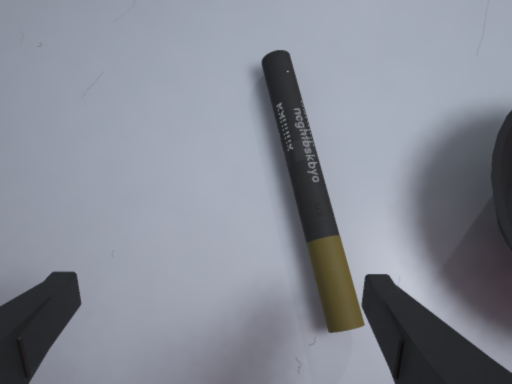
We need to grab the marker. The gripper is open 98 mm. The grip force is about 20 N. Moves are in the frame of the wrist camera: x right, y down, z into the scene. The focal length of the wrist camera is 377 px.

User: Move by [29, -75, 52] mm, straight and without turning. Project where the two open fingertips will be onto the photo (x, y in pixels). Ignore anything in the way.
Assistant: [191, 105] and [392, 108]

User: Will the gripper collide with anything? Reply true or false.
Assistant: false
